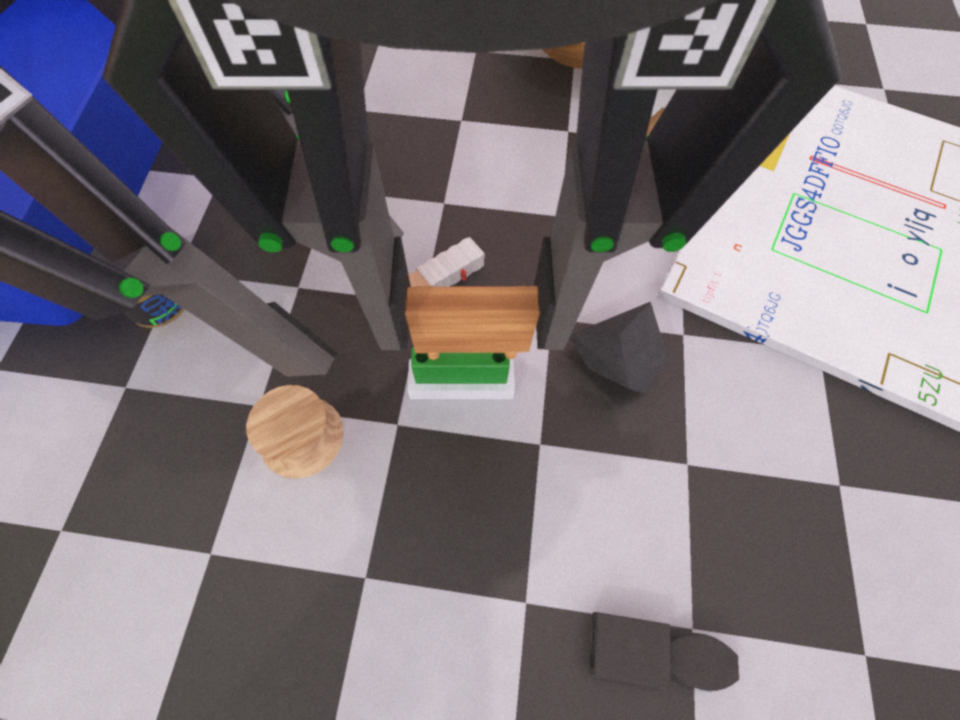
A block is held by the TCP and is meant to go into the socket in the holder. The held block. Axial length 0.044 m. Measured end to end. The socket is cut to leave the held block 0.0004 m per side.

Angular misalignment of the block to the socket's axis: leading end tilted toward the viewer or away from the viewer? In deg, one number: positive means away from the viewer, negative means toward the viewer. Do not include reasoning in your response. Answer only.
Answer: 3.2

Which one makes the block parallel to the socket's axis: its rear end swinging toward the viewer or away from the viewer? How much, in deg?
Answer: Away, 3.2 degrees

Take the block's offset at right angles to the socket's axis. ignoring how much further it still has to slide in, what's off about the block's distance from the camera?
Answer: it's too far

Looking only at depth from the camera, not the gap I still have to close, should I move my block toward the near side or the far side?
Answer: Toward the near side.

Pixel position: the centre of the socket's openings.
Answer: (460, 356)

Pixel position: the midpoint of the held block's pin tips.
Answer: (472, 354)

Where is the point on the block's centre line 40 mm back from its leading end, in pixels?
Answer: (472, 305)

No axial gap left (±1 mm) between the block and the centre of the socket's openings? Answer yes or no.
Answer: Yes

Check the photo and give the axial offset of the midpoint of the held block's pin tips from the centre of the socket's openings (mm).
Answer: 0.2 mm

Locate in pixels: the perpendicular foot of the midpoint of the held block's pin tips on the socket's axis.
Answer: (460, 356)

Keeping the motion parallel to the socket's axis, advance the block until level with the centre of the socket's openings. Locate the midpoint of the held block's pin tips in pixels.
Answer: (472, 354)
